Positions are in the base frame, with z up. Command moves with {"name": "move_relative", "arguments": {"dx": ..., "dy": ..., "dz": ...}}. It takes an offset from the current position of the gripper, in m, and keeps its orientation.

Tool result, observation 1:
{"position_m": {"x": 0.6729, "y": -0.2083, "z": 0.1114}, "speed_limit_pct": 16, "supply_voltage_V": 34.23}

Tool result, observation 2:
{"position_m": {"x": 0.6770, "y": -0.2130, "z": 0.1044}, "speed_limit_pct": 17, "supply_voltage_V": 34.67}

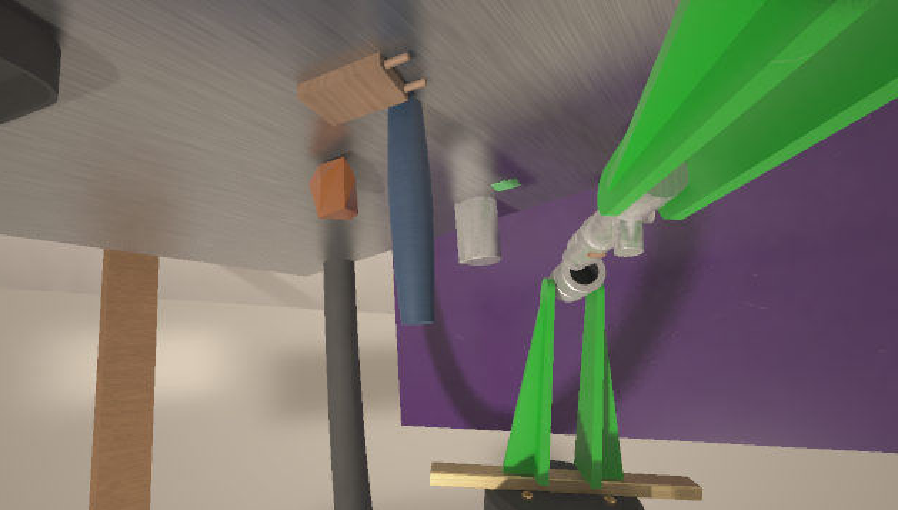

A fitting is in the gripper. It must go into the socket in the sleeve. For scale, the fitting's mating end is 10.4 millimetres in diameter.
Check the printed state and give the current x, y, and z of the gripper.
{"x": 0.6770, "y": -0.2130, "z": 0.1044}
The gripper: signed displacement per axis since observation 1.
{"x": 0.0041, "y": -0.0047, "z": -0.0070}
